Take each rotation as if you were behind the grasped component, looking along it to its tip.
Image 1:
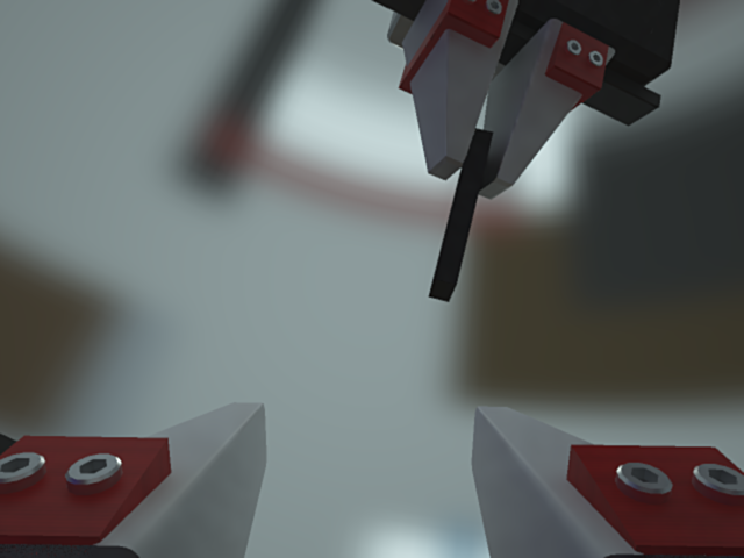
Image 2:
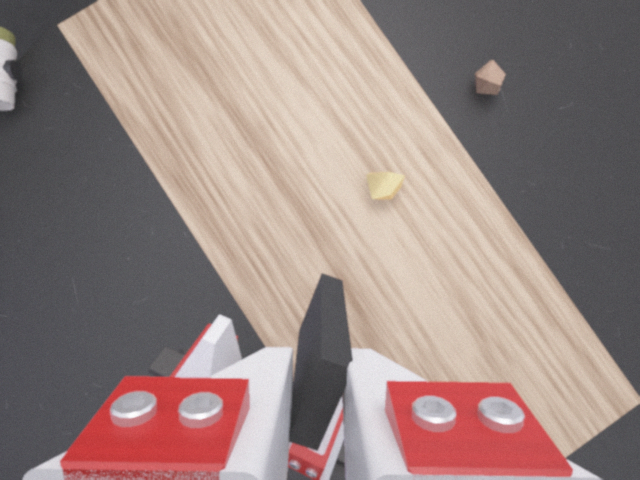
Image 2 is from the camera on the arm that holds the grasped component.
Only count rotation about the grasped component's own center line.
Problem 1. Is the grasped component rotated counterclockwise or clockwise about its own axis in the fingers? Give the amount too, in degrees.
20° clockwise
